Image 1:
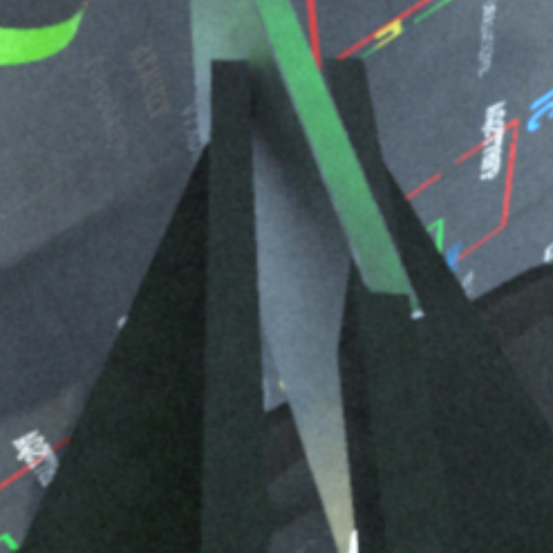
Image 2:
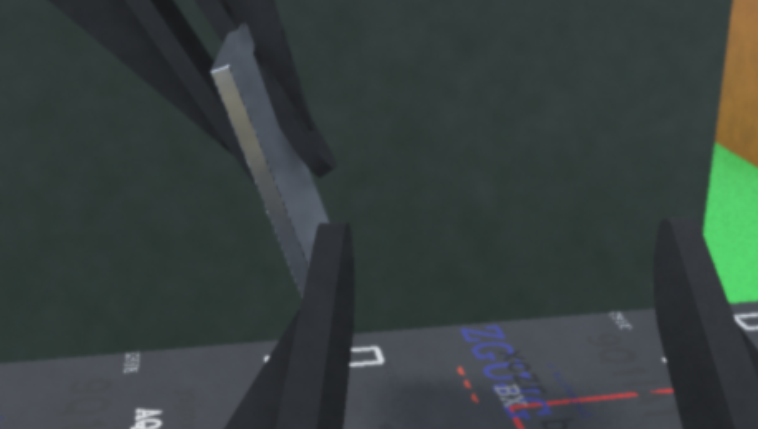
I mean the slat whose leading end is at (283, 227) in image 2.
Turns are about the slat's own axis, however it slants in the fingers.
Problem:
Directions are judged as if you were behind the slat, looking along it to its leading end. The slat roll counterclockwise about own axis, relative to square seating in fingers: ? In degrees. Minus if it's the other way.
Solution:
15

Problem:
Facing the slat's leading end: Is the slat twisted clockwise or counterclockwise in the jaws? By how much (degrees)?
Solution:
15° clockwise

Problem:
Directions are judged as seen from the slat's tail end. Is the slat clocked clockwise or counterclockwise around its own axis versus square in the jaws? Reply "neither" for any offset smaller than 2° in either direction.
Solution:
Counterclockwise
